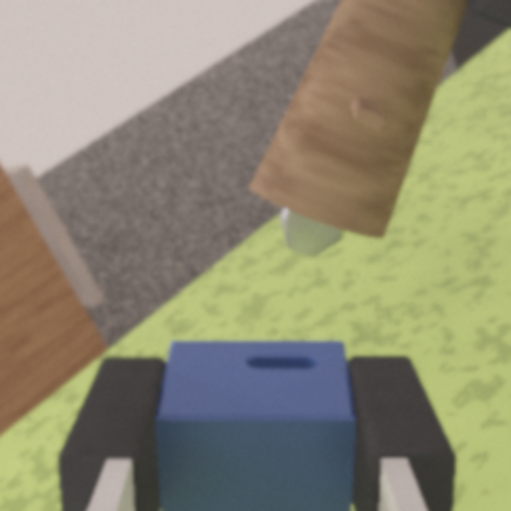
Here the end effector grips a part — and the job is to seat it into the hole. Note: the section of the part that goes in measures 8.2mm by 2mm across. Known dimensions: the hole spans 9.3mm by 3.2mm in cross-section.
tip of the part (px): (300, 252)
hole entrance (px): (282, 361)
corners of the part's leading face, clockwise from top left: (288, 246), (313, 256), (313, 258), (288, 249)
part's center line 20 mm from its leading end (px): (364, 100)
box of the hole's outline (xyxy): [247, 355, 316, 367]
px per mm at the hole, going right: 7.5
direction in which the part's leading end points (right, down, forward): [-0.34, 0.85, 0.39]

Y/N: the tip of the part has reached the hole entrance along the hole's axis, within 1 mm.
no
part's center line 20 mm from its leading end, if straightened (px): (303, 90)
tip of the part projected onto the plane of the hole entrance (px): (298, 370)
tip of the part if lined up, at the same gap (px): (282, 245)

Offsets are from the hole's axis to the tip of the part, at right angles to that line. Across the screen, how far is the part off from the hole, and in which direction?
2.2 mm to the right

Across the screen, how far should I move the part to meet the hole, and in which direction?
2.2 mm to the left

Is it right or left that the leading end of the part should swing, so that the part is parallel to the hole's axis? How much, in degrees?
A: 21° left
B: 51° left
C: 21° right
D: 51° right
C

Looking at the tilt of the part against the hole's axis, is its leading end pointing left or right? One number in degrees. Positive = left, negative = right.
21

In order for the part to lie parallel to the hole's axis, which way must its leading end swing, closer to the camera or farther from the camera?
farther

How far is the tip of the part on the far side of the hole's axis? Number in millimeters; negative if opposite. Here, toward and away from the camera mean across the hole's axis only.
-2.3

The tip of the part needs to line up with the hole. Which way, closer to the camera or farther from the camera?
farther
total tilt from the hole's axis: 21°
